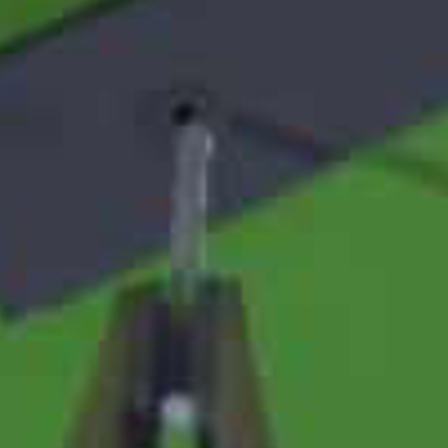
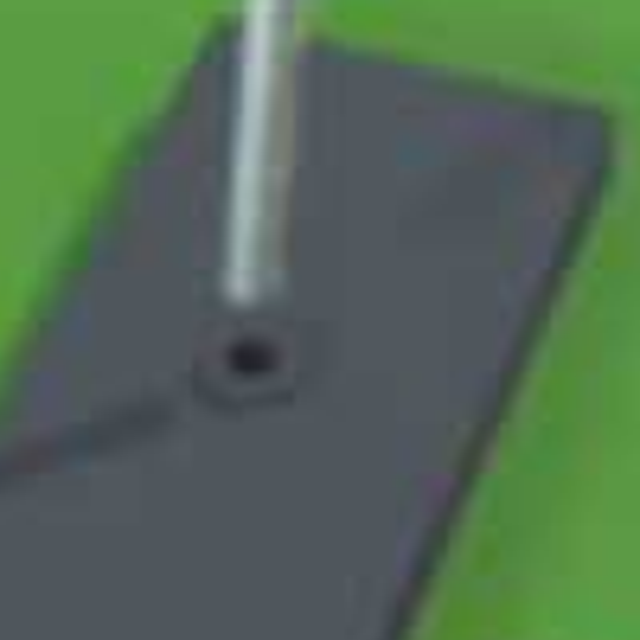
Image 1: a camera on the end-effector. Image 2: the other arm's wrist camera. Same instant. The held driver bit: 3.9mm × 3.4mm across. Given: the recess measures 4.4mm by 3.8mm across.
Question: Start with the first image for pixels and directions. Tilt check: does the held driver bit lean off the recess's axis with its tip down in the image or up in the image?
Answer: up
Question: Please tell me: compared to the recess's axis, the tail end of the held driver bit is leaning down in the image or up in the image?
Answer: down
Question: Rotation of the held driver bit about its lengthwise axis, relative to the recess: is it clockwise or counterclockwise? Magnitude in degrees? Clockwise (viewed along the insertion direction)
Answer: Unclear from this view: somewhere between 35° clockwise and 3° clockwise. A closer look or another angle would help.
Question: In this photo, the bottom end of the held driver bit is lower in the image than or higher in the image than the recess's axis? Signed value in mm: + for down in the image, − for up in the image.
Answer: 0.4
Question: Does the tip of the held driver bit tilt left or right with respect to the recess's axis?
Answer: right
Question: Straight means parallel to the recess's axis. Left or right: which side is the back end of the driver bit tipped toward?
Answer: Left
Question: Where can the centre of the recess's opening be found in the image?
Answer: (186, 116)
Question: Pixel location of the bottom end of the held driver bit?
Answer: (194, 133)
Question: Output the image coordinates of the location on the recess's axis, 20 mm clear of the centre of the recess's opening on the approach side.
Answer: (230, 163)
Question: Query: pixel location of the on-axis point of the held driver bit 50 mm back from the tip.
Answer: (182, 340)
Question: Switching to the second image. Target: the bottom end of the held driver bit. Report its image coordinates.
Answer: (251, 292)
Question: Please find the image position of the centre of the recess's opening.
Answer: (252, 357)
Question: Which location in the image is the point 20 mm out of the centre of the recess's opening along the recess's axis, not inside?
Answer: (239, 169)
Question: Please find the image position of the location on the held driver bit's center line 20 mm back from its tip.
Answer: (273, 42)
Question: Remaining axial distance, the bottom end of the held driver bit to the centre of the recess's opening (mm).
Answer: 6.3 mm
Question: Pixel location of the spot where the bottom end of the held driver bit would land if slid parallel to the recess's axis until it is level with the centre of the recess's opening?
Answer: (255, 349)
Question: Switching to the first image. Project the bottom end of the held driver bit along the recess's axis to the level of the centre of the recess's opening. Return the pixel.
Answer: (181, 119)
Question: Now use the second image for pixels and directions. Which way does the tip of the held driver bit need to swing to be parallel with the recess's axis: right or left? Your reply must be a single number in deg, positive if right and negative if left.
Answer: 8
